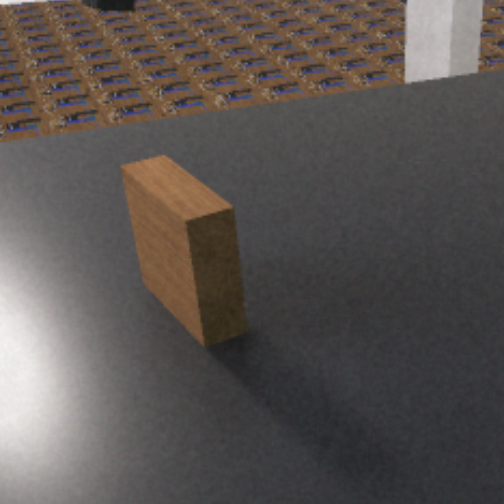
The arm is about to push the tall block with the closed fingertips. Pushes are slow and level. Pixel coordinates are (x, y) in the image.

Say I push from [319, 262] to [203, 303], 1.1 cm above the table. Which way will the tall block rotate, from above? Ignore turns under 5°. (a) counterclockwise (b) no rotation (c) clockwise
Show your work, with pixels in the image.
In the image, it goes mostly left.
The center of mass is at [184, 249]. Projected to the push's height, it's at [190, 286].
The push's line passes below the center of mass.
Pushing left, below the center of mass, turns it clockwise.
Answer: c
